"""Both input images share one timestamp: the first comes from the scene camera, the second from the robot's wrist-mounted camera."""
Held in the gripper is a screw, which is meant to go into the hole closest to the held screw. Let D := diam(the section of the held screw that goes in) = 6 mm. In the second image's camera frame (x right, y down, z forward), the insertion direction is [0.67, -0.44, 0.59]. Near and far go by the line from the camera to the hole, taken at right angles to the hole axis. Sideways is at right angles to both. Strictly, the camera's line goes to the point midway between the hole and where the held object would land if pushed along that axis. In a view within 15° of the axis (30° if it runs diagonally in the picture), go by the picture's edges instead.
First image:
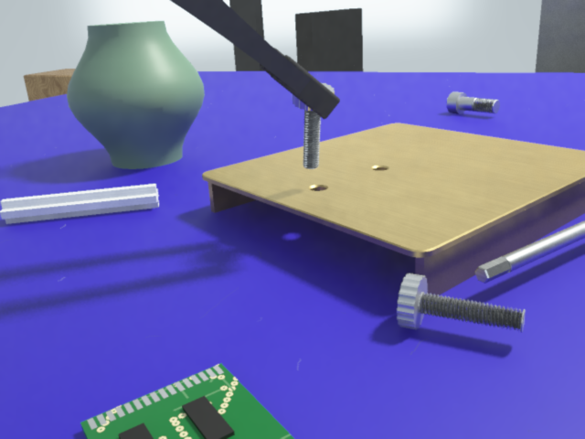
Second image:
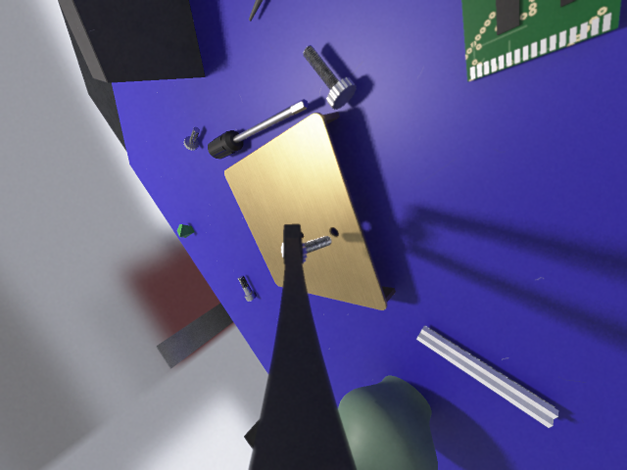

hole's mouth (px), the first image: [318, 187]
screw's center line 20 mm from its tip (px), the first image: [312, 116]
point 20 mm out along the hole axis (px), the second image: [311, 247]
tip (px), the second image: [327, 240]
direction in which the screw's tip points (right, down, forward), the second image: [0.66, -0.19, 0.73]
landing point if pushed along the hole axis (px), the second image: [337, 233]
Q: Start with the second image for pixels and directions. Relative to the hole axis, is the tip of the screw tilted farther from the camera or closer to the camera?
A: farther
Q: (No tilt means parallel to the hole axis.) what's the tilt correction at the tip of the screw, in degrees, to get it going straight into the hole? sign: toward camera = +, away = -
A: +12°
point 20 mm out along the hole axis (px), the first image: [316, 135]
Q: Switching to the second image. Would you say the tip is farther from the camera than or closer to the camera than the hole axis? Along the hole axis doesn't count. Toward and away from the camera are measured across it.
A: closer
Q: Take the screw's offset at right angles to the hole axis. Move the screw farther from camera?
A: Yes
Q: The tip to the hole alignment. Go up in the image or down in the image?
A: up
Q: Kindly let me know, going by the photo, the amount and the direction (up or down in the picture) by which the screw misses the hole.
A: Down, 1.9 mm
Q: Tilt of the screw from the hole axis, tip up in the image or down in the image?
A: down
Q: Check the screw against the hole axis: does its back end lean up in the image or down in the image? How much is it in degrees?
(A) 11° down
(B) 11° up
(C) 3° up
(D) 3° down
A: B
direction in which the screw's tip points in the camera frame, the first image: [-0.01, 0.80, 0.60]
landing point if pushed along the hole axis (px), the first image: [311, 188]
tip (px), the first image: [310, 165]
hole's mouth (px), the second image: [333, 232]
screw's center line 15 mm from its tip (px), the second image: [310, 246]
